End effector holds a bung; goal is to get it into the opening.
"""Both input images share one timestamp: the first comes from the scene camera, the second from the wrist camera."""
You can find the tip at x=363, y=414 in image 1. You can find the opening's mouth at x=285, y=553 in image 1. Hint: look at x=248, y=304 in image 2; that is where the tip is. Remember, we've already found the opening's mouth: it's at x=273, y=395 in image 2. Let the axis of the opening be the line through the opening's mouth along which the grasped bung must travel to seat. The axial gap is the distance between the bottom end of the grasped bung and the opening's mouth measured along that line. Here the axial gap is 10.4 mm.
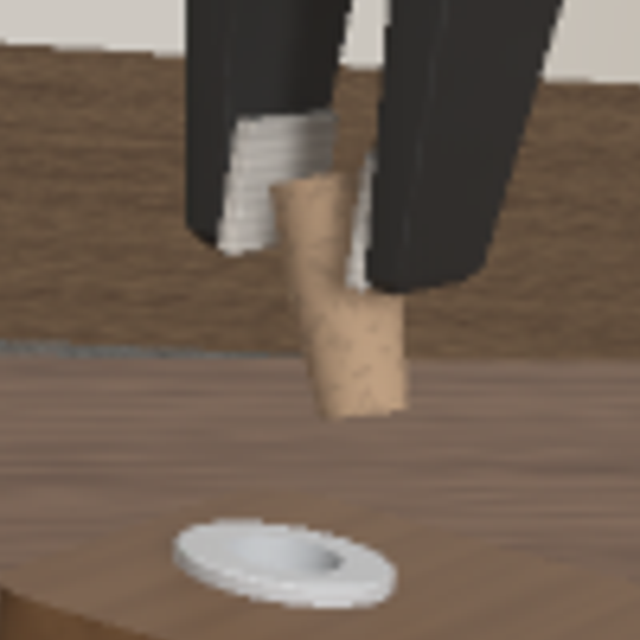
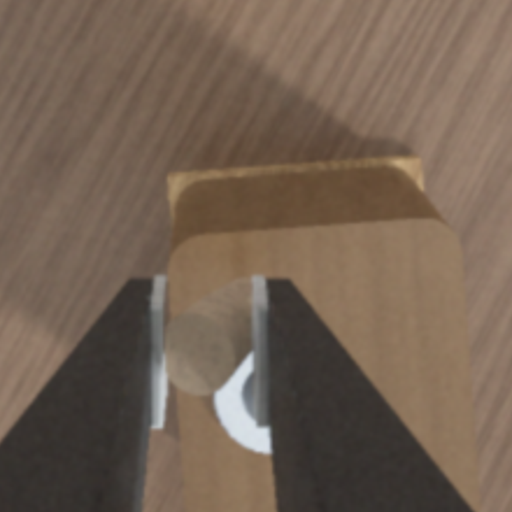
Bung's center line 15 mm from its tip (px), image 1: x=341, y=270
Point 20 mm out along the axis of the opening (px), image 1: x=312, y=360
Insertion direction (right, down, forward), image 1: [-0.11, 0.98, 0.16]
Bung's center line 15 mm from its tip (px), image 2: x=218, y=332
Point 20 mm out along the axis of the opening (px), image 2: x=280, y=451
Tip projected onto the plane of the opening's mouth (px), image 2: x=246, y=282
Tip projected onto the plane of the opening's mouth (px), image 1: x=350, y=510
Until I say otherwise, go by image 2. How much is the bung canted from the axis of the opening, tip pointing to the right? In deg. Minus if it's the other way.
20.0
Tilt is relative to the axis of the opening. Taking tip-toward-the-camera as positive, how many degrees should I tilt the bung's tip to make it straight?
5.3 degrees
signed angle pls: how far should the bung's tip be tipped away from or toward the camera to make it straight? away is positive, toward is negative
-5.3°
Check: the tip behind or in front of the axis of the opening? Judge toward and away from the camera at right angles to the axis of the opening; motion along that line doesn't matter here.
In front
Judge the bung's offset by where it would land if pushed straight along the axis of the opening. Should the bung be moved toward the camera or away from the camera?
away from the camera
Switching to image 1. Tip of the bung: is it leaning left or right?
Right.
